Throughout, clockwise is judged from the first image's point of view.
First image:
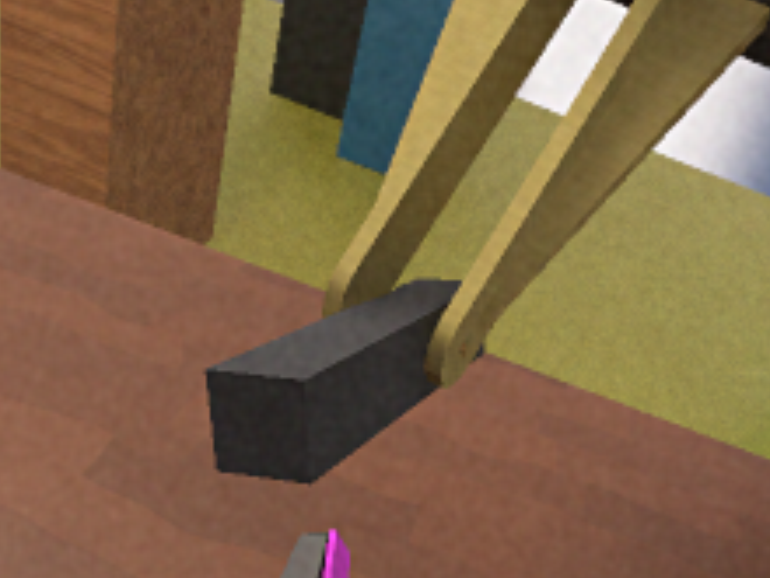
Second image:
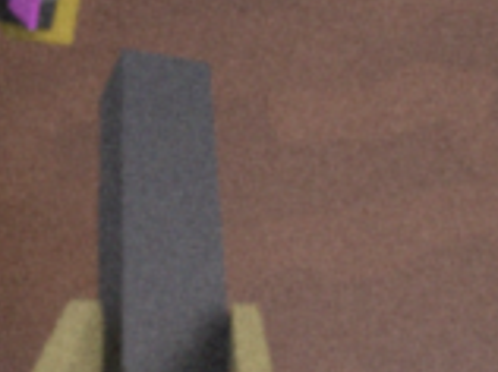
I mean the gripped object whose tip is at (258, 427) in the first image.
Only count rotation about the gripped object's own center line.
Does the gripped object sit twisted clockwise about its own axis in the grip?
No
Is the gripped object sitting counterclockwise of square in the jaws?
Yes
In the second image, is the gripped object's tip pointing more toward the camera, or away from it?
Away
